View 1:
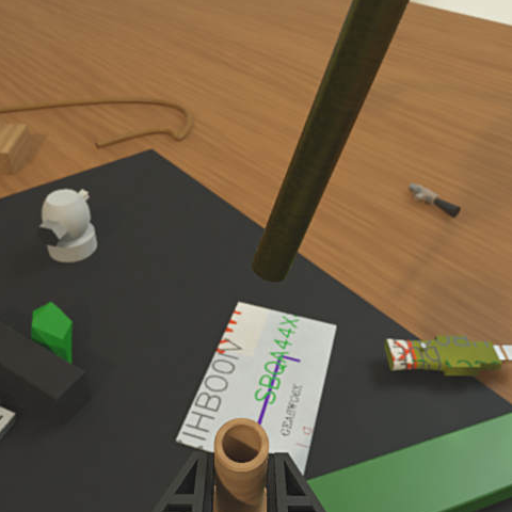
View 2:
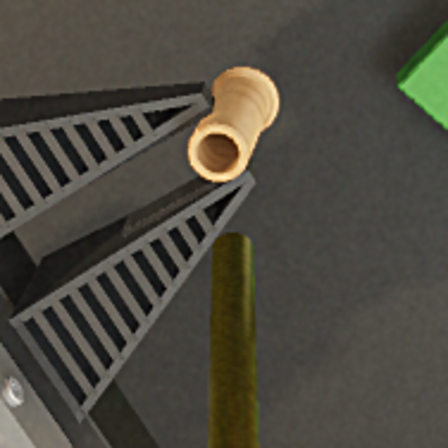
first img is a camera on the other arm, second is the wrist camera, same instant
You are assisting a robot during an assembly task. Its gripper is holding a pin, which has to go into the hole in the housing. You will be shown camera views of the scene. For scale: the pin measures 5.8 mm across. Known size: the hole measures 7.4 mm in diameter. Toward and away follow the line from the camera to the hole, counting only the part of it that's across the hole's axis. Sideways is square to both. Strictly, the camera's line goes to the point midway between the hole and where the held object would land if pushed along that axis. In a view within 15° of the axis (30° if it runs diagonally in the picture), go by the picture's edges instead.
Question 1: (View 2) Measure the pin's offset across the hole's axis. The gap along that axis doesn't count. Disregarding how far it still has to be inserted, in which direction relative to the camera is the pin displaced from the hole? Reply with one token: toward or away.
toward

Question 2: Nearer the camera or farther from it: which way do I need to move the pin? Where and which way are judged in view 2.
Farther from it.

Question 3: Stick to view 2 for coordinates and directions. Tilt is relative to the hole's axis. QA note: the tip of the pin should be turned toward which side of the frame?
Right

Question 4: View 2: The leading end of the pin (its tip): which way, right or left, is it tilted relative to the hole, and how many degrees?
Left, 13°

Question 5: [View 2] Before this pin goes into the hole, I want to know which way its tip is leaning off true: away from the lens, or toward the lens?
Toward the lens

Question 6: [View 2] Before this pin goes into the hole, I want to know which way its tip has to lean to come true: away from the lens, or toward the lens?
Away from the lens

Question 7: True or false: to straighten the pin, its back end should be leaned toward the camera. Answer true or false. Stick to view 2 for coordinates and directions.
true

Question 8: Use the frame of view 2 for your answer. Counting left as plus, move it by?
7.8 mm

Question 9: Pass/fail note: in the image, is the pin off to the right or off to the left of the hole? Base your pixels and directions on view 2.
Off to the right
